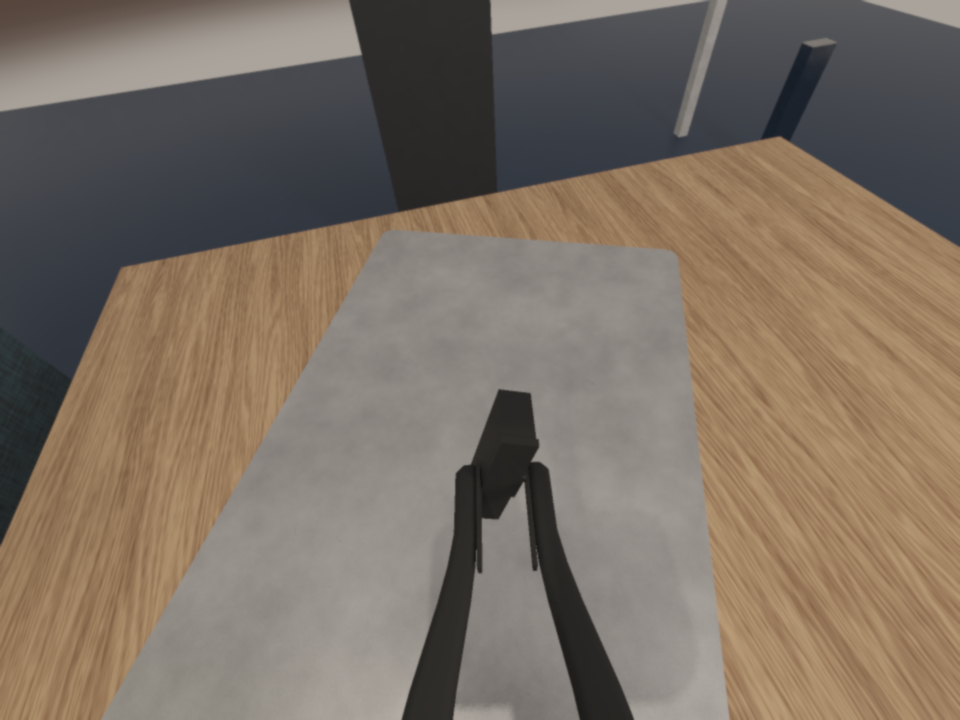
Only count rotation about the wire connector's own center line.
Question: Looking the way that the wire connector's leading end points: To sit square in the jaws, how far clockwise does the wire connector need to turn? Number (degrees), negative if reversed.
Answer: -15
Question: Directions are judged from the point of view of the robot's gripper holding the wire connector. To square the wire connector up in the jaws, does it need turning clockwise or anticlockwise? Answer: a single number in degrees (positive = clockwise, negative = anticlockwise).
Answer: -15
